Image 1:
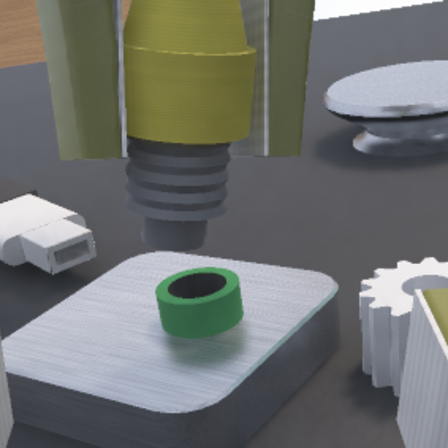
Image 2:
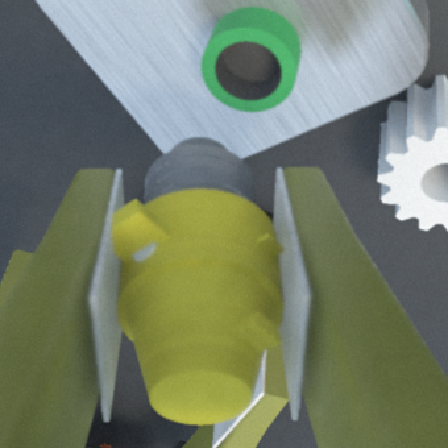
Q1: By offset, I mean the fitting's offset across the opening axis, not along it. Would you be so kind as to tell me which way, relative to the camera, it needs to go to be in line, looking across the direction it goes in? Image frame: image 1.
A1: Away from the camera
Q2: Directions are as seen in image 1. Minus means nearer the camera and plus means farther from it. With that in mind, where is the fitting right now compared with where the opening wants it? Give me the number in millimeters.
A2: -12.9 mm
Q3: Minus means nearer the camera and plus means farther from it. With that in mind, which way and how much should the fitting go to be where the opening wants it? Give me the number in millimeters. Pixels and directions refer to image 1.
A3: +12.9 mm
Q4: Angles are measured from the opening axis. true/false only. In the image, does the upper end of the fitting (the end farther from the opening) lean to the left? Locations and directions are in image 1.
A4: false
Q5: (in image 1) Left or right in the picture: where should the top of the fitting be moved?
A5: Left
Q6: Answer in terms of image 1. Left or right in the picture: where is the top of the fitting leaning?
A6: Right
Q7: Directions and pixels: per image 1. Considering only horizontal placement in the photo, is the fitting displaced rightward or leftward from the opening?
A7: It's displaced leftward.
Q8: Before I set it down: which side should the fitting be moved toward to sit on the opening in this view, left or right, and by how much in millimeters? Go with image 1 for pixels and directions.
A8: Right, 3.5 millimeters
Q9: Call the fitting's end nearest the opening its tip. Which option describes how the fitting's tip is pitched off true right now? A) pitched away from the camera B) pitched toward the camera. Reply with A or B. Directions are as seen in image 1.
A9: B
